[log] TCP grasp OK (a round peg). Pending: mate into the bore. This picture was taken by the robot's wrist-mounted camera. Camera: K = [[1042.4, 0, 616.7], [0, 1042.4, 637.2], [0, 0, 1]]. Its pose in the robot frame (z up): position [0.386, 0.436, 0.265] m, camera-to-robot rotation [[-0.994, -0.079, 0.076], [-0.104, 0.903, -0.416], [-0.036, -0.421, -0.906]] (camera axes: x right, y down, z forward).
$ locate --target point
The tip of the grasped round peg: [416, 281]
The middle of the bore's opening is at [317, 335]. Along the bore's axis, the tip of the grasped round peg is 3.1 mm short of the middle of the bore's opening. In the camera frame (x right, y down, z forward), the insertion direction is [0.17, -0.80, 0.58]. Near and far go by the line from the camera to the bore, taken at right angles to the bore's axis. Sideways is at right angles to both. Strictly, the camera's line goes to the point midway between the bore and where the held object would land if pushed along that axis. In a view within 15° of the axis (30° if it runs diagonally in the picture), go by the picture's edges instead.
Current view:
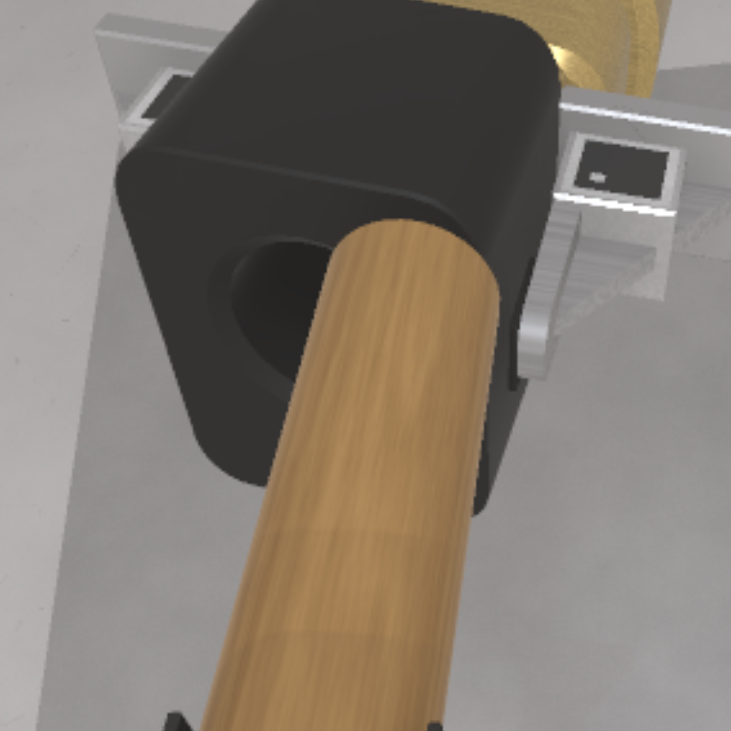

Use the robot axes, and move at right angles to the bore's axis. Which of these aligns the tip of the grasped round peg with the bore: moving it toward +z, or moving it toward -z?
-z
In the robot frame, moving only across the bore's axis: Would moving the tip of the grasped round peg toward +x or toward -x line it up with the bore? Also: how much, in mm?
+x, 14.9 mm
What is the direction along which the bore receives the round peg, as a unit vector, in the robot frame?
[-0.06, -0.98, -0.20]
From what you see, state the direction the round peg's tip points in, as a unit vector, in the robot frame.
[0.08, -0.99, -0.13]
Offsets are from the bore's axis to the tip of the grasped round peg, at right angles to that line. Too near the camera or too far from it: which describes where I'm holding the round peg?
Too near the camera.
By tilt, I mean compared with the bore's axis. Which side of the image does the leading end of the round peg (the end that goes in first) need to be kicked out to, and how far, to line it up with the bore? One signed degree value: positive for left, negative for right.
-9°
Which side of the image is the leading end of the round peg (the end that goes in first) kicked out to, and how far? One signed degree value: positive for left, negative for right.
9°
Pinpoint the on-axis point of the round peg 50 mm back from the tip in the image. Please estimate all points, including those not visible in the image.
[331, 699]
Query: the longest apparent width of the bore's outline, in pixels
203 px
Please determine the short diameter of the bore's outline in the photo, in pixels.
134 px
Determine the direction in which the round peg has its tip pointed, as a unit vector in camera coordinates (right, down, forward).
[0.03, -0.84, 0.54]
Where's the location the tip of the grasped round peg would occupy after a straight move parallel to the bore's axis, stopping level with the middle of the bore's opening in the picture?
[425, 264]
